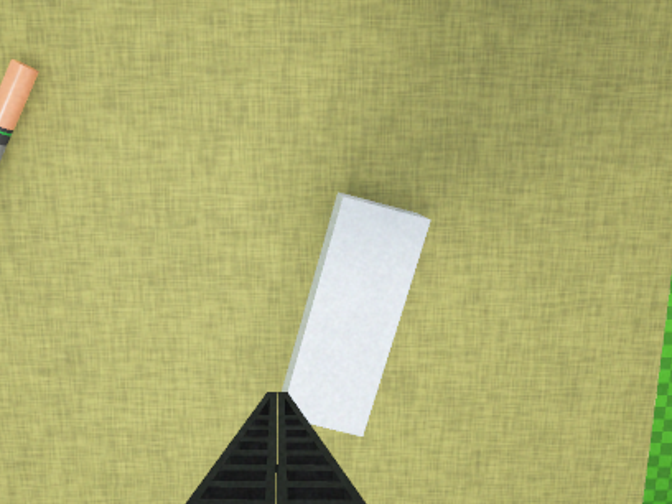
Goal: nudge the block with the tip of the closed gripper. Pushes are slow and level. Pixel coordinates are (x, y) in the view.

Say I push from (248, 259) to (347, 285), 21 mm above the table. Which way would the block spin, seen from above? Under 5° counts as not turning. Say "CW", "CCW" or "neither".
CW
